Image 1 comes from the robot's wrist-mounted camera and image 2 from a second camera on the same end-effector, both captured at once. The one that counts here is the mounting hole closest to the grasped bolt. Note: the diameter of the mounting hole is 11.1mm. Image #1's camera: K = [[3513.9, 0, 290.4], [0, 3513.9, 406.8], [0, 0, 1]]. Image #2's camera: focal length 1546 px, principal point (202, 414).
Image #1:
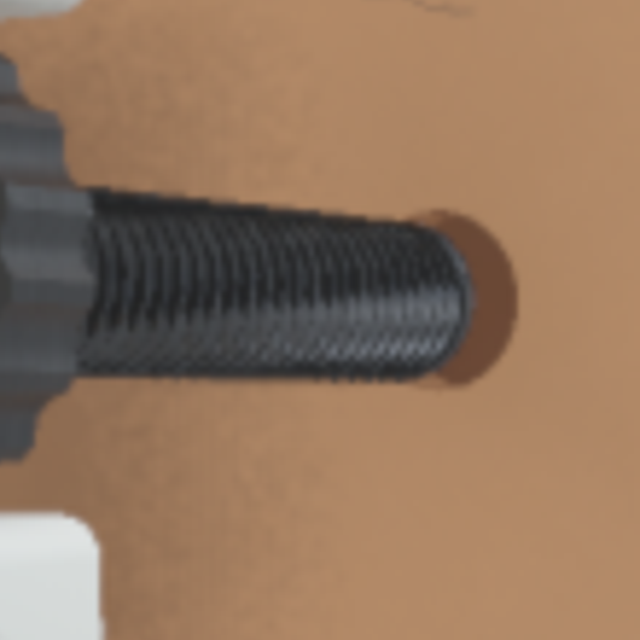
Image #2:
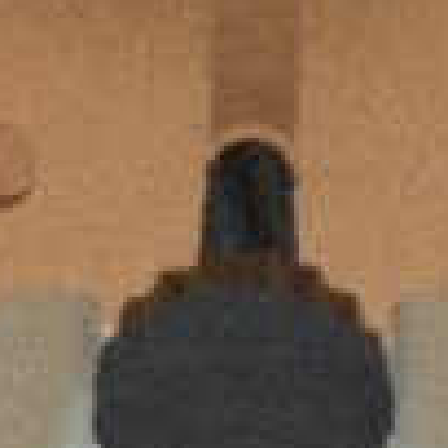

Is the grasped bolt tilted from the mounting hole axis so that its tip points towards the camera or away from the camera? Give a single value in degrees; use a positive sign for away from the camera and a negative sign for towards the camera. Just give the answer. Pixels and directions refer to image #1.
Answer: 0

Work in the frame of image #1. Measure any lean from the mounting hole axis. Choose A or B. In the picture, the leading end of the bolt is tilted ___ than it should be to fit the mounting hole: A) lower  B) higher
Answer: A

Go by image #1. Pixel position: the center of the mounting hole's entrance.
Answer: (436, 300)

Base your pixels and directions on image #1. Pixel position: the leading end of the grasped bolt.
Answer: (405, 301)

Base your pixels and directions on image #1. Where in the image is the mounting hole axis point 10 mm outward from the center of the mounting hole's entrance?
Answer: (358, 302)

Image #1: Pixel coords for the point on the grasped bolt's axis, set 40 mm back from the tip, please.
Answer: (32, 278)

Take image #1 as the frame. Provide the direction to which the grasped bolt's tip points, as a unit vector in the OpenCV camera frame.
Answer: [0.50, 0.00, 0.87]

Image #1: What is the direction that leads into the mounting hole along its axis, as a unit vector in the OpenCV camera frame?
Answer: [0.50, -0.04, 0.87]

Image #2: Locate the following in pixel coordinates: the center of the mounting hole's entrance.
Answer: (252, 170)

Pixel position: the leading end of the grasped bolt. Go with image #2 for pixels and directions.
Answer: (250, 178)

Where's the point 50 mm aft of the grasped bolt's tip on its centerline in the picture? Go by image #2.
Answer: (243, 374)

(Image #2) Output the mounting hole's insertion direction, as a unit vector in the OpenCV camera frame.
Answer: [0.08, -0.45, 0.89]

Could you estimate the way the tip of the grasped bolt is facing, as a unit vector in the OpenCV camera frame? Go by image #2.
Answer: [0.04, -0.46, 0.89]

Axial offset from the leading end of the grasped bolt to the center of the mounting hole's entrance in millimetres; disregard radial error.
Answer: 3.7 mm

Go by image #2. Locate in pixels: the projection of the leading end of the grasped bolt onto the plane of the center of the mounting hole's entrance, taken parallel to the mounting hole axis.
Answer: (252, 168)

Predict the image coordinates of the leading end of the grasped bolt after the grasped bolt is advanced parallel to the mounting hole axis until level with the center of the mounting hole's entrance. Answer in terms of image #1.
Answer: (433, 301)

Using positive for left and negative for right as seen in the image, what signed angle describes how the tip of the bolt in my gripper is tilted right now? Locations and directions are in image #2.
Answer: 2°
